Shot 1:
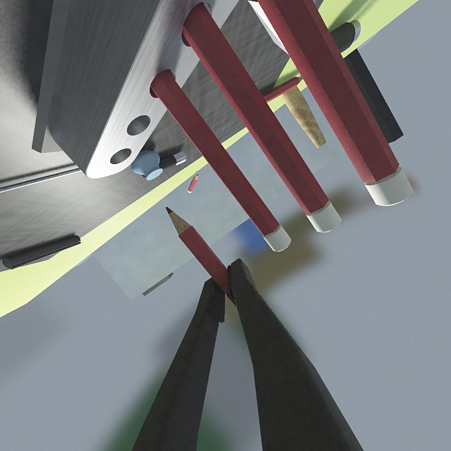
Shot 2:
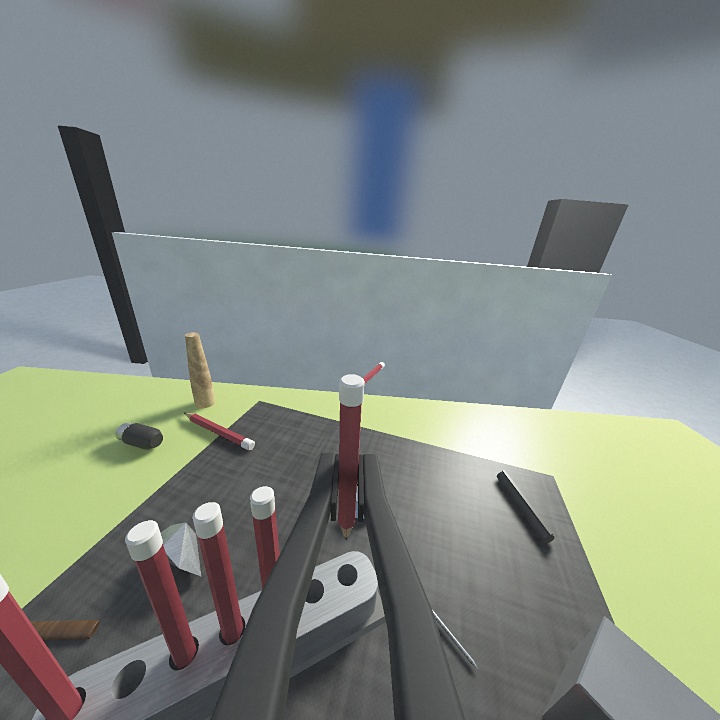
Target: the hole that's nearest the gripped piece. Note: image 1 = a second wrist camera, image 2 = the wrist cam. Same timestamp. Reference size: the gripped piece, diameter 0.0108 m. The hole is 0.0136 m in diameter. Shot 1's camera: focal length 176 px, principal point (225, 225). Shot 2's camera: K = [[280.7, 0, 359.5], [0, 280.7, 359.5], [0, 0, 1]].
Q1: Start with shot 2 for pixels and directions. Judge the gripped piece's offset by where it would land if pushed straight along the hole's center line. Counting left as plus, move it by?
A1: -1.7 mm
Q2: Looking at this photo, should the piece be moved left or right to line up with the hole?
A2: It should be moved right.
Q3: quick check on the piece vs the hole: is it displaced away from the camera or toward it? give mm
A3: toward the camera, 2.6 mm
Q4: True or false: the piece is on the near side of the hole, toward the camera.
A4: True
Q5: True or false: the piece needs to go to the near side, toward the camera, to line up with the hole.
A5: False
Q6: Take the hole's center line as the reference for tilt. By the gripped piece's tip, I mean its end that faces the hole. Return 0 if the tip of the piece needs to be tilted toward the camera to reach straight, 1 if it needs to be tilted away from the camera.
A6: 0
